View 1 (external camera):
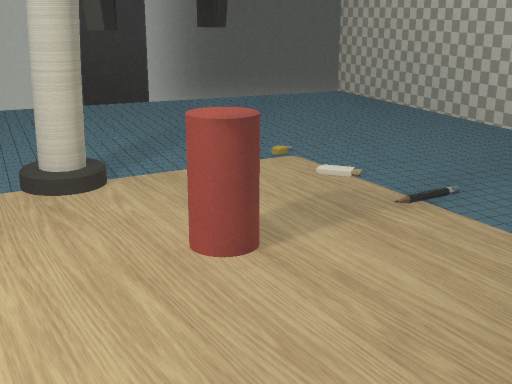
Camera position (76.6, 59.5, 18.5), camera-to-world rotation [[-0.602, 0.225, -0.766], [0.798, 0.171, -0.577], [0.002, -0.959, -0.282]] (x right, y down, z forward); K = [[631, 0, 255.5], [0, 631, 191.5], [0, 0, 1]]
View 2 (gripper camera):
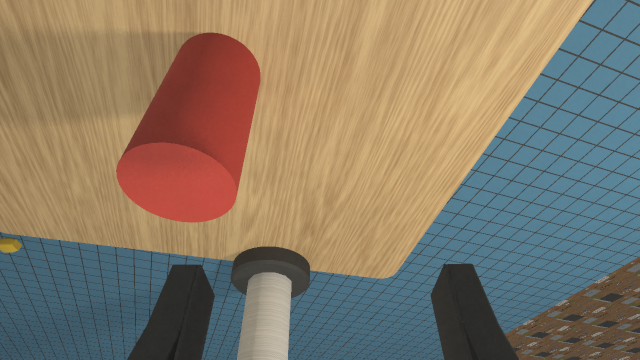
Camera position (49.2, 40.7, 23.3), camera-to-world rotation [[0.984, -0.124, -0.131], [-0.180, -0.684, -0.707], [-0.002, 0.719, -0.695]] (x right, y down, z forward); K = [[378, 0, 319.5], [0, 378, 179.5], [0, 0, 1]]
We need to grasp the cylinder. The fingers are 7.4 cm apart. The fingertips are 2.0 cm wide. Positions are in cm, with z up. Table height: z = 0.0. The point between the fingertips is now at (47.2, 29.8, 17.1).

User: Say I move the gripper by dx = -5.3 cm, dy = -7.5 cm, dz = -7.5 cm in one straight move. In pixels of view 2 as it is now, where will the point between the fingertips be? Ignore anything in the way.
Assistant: (258, 239)

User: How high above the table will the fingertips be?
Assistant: 9.7 cm

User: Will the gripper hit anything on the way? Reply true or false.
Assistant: false

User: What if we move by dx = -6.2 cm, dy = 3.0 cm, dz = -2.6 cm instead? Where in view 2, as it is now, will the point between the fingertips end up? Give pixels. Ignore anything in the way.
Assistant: (126, 184)

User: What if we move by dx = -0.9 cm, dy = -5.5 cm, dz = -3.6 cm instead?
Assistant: (324, 271)

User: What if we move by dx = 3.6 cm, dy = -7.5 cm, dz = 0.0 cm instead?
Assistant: (430, 355)
